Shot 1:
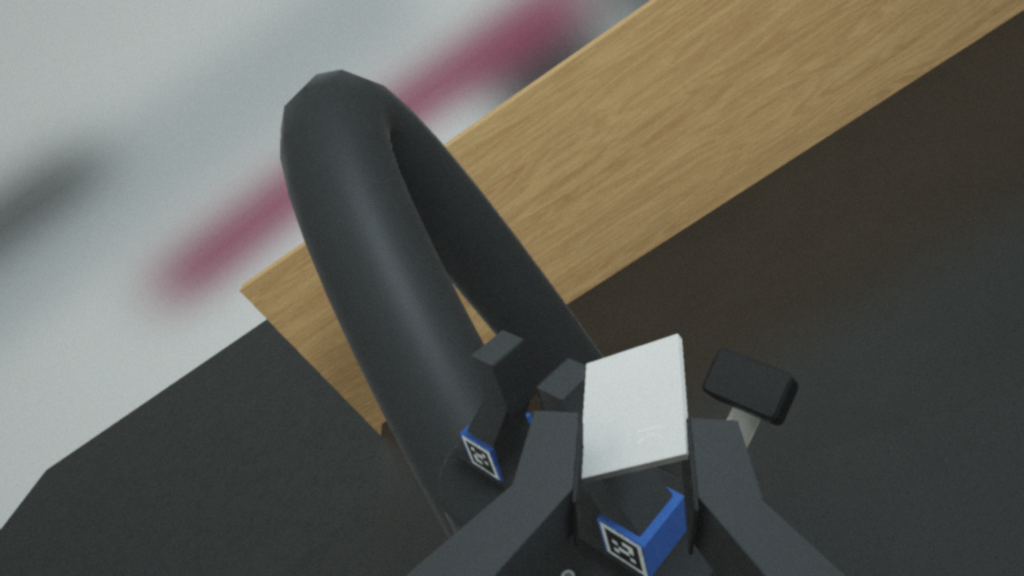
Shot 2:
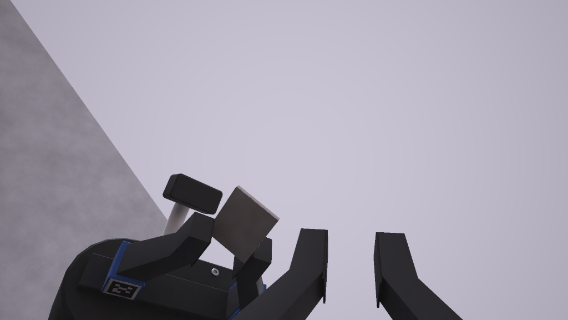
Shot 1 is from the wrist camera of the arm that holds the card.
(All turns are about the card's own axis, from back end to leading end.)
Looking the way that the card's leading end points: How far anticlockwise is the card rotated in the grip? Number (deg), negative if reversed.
29
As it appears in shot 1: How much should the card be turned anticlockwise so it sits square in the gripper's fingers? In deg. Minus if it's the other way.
-29
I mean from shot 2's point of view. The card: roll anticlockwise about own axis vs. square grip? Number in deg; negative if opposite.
-29
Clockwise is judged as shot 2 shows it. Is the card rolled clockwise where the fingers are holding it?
Yes
